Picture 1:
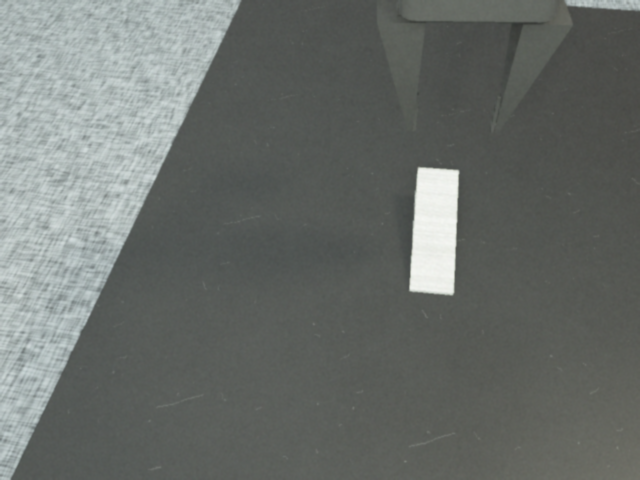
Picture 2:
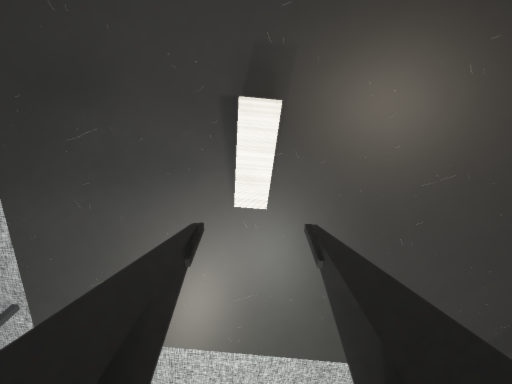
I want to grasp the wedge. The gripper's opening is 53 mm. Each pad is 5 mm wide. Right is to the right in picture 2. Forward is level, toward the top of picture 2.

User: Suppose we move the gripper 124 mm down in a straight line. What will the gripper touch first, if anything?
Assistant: Nothing
